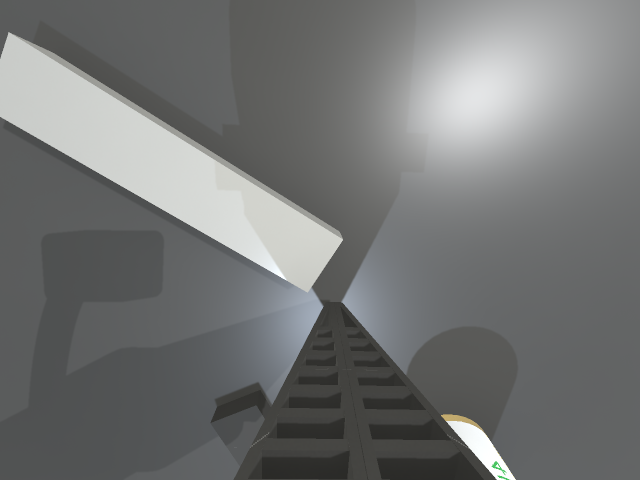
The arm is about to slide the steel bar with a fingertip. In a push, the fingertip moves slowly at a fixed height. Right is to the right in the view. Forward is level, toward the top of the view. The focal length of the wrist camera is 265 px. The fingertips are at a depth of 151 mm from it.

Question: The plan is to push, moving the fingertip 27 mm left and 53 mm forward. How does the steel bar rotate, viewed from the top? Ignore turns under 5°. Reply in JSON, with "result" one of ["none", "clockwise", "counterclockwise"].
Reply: {"result": "counterclockwise"}
